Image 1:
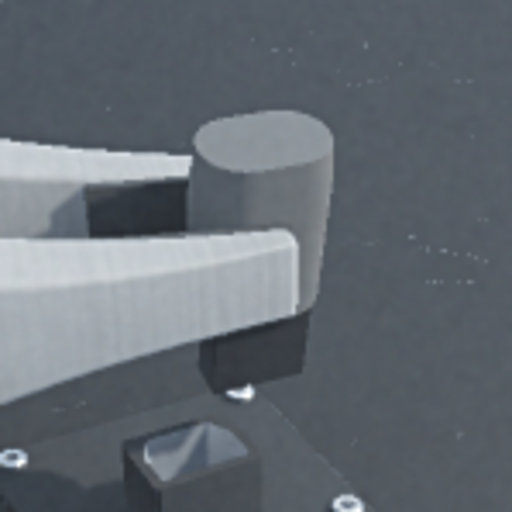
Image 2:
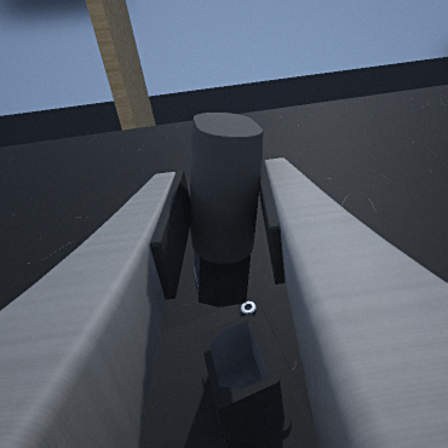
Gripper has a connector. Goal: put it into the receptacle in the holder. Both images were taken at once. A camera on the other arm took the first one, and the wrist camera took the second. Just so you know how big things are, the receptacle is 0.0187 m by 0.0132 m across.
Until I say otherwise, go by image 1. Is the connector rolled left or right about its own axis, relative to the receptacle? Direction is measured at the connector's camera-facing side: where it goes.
left
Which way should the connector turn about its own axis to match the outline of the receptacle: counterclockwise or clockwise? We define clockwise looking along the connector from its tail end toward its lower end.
counterclockwise
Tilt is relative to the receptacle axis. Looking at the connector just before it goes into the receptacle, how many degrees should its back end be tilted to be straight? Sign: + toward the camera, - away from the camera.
-11°
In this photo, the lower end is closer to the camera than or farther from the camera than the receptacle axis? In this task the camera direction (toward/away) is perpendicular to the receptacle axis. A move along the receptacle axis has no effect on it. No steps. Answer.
farther
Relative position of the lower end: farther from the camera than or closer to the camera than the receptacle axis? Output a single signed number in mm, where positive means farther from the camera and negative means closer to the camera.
5.3
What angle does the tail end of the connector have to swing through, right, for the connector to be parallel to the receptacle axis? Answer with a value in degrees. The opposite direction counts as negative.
-4
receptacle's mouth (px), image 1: [192, 448]
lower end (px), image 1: [245, 362]
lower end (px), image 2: [217, 283]
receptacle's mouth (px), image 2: [236, 354]
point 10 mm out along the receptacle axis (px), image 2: [231, 330]
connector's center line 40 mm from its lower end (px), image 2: [224, 158]
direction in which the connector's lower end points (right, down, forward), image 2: [-0.08, 0.94, 0.34]
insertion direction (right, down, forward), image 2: [0.11, 0.92, 0.39]
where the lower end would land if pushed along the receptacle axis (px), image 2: [225, 321]
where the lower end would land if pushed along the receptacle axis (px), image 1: [246, 431]
